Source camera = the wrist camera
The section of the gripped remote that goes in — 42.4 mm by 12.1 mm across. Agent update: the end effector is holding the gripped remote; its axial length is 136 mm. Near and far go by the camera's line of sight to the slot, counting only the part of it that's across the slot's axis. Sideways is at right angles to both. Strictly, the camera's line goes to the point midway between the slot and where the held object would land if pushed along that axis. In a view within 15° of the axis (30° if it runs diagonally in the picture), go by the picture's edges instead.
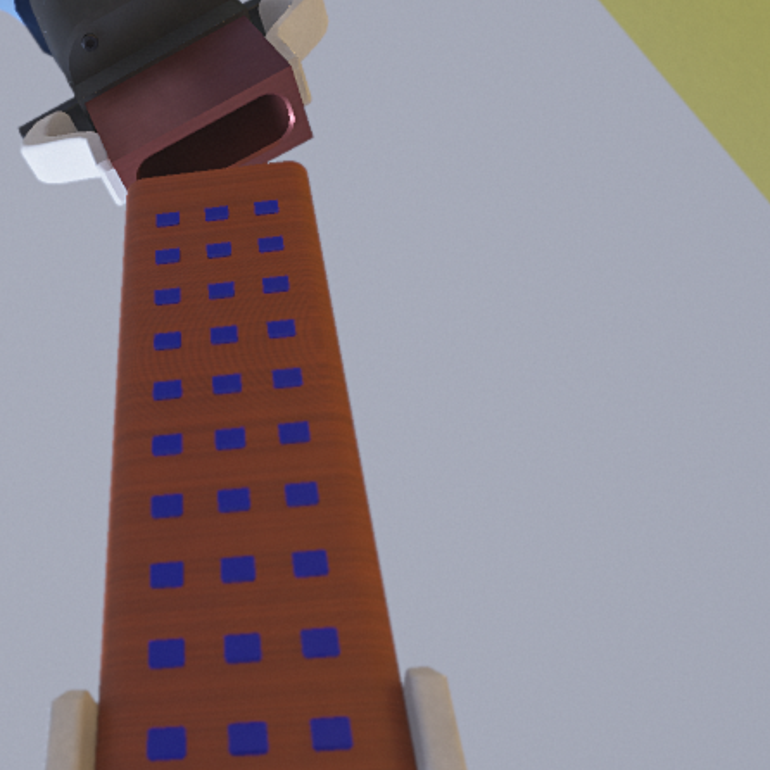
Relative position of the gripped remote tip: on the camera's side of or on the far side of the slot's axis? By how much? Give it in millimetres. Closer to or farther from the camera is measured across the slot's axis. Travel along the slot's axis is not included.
camera's side, 13.0 mm
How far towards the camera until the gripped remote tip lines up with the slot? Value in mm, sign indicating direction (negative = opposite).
-13.0
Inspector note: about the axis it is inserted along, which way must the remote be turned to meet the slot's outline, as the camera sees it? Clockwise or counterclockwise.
counterclockwise
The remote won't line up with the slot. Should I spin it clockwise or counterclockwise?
Spin it 14° counterclockwise.
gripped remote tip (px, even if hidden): (217, 189)
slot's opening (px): (215, 150)
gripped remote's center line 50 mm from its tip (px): (226, 346)
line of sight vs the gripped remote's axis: 36 degrees
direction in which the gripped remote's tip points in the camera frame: [-0.02, -0.77, 0.64]
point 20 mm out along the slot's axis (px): (238, 185)
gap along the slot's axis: 34.9 mm
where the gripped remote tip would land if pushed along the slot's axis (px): (177, 124)
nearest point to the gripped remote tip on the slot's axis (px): (258, 215)
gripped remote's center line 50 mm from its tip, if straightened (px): (296, 319)
